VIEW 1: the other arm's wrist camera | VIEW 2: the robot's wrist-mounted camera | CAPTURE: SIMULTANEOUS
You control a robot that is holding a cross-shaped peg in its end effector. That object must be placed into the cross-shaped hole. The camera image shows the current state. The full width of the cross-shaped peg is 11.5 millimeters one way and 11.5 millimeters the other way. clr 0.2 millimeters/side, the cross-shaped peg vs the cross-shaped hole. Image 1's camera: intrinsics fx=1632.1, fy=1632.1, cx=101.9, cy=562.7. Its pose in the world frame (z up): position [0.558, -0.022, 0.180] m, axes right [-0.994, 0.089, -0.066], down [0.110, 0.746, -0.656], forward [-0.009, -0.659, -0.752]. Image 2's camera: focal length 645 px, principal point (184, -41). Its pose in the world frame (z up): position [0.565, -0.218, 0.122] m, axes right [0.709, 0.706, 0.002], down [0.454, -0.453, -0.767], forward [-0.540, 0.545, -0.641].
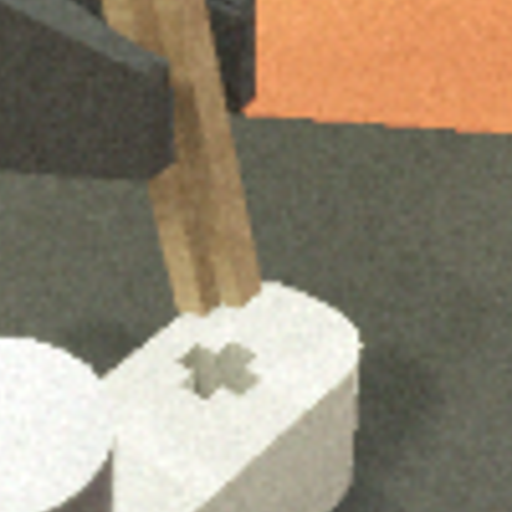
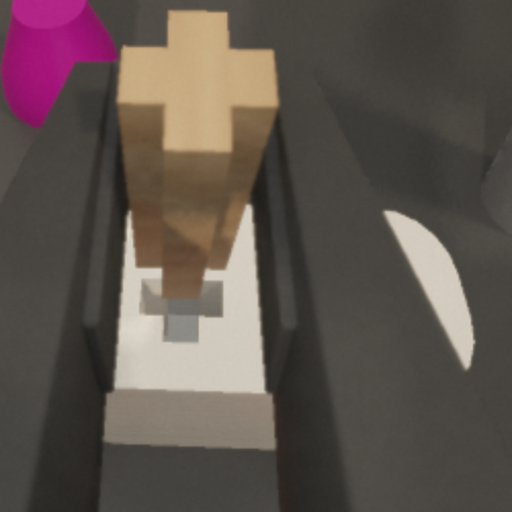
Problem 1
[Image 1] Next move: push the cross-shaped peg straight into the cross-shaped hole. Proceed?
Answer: No. Tilt the cross-shaped peg's top 10° right and 6° to the near side, pivoting on its leading end. Then guide it straight in.
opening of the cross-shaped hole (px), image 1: (218, 369)
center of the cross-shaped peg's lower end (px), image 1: (218, 290)
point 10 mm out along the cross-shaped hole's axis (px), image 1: (217, 314)
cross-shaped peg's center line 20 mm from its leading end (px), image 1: (188, 158)
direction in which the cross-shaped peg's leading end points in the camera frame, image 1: [0.23, 0.71, 0.66]
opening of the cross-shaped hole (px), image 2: (181, 297)
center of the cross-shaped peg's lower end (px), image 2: (181, 249)
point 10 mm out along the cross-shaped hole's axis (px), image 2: (181, 265)
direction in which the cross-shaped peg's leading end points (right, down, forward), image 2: [-0.03, 0.63, 0.78]
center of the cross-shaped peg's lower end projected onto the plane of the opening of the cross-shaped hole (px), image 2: (181, 296)
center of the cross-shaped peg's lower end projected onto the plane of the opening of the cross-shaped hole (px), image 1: (219, 369)
